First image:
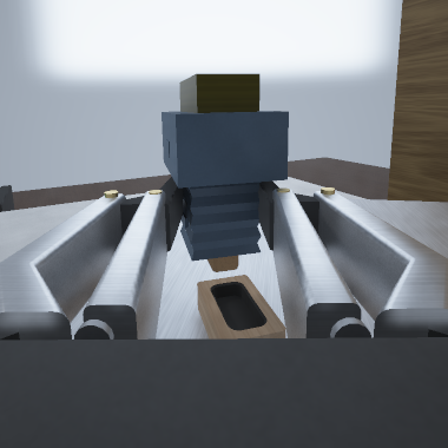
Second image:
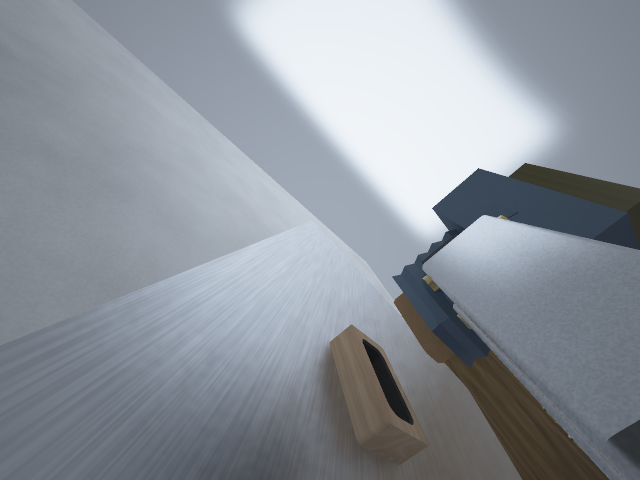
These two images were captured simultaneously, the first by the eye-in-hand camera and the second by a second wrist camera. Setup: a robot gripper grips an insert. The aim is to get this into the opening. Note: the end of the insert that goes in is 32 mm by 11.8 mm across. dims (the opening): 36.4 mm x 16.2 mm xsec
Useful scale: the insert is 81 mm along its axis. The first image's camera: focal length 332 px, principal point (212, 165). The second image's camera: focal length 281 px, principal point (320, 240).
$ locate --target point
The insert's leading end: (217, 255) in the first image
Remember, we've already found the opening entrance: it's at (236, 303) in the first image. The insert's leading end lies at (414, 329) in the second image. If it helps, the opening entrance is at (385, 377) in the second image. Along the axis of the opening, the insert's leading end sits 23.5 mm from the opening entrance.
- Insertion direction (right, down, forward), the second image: [-0.72, 0.66, 0.18]
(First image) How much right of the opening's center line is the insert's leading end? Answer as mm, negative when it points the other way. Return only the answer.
-8.7
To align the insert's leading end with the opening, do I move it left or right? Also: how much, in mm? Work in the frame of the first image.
Right, 8.7 mm
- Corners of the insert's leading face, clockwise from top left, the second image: (392, 301), (405, 313), (439, 364), (425, 351)
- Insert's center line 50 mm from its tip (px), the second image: (513, 252)
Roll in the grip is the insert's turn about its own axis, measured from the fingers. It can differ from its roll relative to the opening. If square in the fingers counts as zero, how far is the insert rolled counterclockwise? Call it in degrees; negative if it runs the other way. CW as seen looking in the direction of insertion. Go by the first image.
14
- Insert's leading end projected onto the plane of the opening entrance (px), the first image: (218, 301)
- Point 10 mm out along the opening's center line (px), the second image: (403, 364)
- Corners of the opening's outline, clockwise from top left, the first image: (210, 286), (239, 281), (267, 323), (232, 330)
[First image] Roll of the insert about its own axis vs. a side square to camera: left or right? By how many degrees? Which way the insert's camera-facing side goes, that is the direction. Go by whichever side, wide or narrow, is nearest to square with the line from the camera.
Right, 14°
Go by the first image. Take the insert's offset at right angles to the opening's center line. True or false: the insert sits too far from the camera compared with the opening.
True
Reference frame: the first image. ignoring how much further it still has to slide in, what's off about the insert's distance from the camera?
it's too far
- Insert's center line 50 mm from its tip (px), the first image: (215, 151)
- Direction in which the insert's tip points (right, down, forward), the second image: [-0.72, 0.66, 0.18]
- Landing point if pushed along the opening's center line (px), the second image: (372, 362)
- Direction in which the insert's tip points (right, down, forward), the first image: [0.02, 0.98, 0.18]
